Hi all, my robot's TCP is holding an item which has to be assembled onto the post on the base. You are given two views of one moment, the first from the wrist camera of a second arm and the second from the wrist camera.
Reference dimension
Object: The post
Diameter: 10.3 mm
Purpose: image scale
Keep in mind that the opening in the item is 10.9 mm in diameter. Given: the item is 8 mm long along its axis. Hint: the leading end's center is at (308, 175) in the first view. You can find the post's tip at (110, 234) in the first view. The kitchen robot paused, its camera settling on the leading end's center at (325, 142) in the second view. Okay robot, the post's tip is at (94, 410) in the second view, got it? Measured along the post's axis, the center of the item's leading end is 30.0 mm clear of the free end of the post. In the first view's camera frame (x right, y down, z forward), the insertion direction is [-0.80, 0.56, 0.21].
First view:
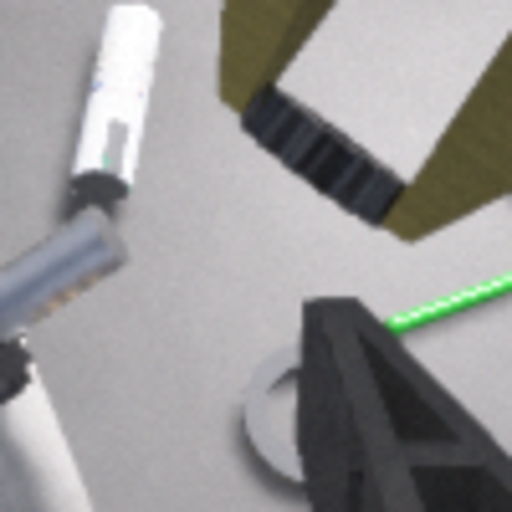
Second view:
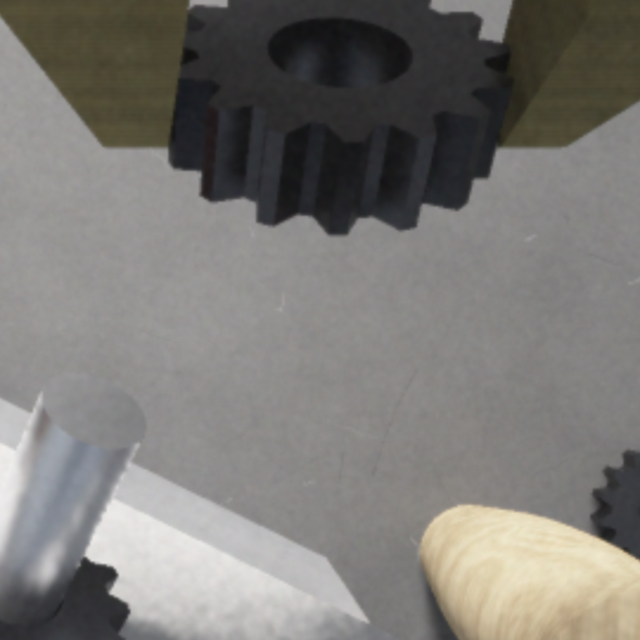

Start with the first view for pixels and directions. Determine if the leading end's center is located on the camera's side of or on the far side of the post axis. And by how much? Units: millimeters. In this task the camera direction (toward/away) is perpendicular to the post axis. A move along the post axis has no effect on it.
0 mm

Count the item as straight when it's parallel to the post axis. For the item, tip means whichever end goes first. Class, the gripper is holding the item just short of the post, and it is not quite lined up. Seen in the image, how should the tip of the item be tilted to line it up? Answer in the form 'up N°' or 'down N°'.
up 19°

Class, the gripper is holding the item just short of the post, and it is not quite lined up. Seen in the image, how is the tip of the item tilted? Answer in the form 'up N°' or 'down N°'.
down 19°
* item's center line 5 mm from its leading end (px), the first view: (329, 148)
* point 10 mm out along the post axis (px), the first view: (163, 199)
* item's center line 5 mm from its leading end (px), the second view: (334, 82)
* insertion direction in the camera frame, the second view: [-0.33, 0.66, 0.68]
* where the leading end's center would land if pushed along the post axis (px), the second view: (180, 421)
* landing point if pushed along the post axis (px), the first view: (142, 283)
